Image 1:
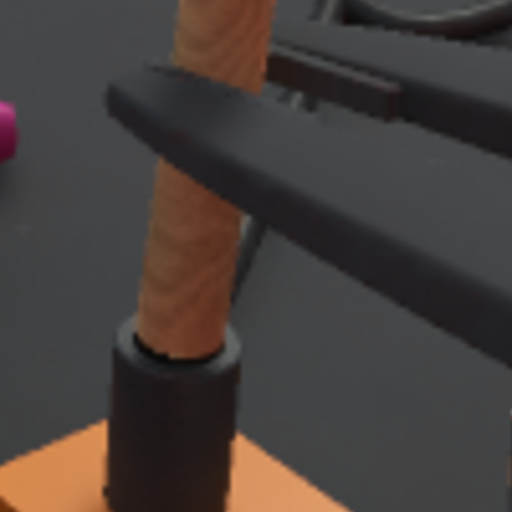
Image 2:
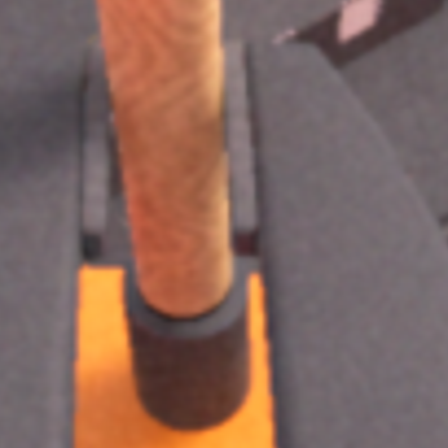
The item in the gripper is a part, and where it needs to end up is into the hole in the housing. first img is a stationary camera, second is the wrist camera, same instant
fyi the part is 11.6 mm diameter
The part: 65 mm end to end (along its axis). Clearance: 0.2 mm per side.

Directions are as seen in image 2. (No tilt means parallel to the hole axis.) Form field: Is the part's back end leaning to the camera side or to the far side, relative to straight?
The back end leans 4° to the camera side.
